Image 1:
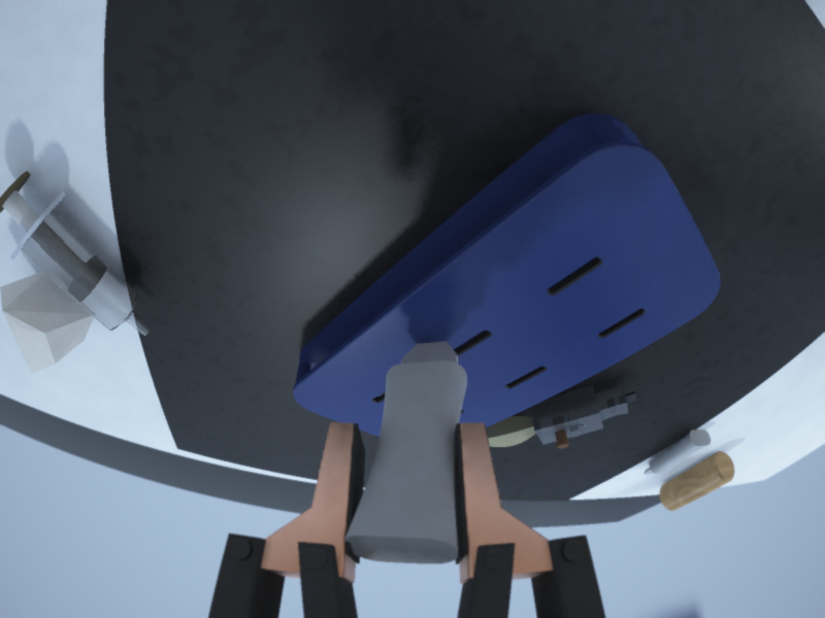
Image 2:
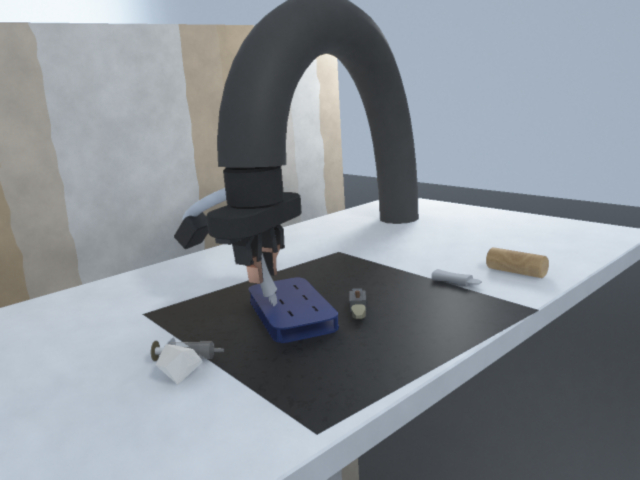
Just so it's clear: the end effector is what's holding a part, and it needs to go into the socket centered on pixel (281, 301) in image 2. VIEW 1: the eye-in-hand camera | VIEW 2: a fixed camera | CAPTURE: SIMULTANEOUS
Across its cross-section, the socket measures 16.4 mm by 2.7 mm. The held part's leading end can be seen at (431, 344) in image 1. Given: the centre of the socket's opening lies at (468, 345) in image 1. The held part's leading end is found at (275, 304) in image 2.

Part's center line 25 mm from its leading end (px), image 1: (423, 404)
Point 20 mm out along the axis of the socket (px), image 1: (473, 402)
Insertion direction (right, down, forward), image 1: [0.00, -0.75, 0.67]
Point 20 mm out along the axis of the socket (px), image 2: (280, 286)
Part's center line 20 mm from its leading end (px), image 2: (269, 289)
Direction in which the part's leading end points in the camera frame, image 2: [0.34, 0.91, 0.24]
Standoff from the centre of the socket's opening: 1 mm
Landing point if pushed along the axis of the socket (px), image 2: (275, 305)
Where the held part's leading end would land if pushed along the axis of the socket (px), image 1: (431, 342)
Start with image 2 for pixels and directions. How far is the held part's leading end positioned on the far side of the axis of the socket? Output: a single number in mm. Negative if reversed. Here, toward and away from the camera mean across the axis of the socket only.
-8
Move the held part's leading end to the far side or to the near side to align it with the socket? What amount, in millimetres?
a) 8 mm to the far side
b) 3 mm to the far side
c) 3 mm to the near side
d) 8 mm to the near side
a
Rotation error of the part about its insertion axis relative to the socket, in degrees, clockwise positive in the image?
+37
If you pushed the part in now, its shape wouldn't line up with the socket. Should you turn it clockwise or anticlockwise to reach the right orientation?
Turn it anticlockwise.
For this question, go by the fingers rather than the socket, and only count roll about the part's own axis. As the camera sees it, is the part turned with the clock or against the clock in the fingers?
against
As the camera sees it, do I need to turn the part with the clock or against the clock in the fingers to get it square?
with
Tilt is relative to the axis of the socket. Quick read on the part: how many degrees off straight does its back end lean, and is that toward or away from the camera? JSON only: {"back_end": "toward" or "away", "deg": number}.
{"back_end": "away", "deg": 3}
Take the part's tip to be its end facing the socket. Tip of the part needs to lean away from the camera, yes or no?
Yes
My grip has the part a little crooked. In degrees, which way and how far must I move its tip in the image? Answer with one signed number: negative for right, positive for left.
16°
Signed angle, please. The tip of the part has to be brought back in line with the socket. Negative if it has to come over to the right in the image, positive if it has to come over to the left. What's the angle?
16°
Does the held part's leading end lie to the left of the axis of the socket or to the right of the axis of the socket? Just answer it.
Left
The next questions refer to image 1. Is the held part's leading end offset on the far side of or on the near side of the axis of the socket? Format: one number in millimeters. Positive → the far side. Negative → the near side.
-2
